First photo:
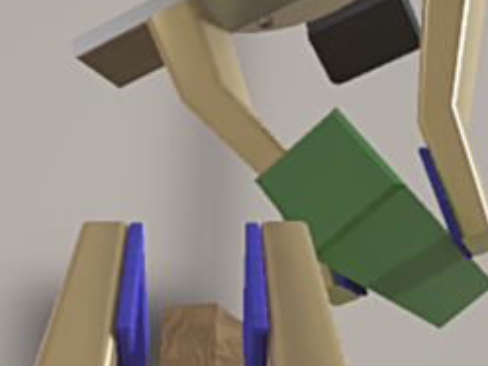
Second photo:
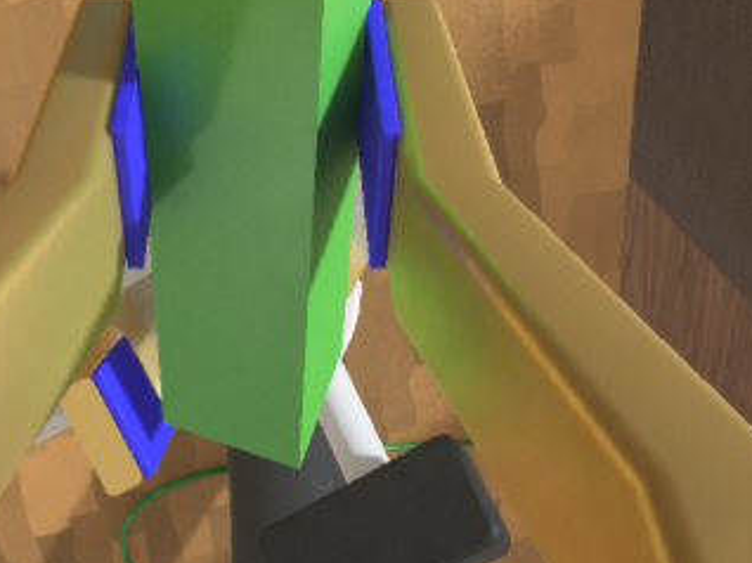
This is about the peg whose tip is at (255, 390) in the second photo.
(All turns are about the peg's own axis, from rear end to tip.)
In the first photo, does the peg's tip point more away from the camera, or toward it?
Toward
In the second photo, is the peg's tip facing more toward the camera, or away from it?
Away
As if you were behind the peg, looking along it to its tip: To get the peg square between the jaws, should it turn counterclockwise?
Yes
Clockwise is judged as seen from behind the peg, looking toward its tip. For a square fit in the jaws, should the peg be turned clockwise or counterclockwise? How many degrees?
Counterclockwise, 20°
